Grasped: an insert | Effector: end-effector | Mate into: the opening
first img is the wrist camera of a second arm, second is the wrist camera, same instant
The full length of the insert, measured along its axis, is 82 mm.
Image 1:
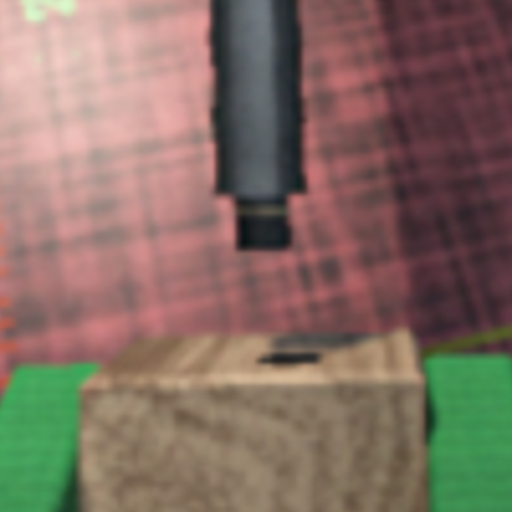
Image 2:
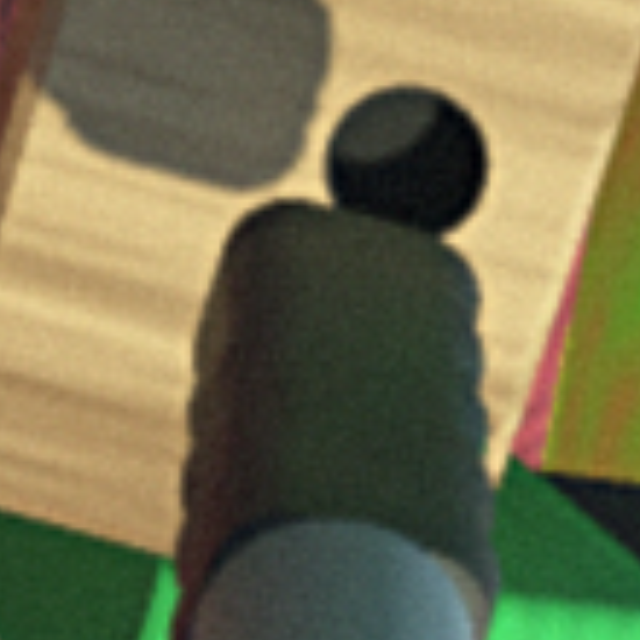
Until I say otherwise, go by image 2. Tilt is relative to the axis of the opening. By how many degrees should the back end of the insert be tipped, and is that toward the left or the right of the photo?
2°, toward the right.
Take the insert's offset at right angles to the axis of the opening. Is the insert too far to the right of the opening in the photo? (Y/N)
N
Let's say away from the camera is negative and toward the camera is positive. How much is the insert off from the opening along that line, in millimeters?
-1 mm
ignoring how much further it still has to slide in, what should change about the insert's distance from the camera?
make it closer
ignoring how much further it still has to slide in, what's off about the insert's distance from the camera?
it's too far
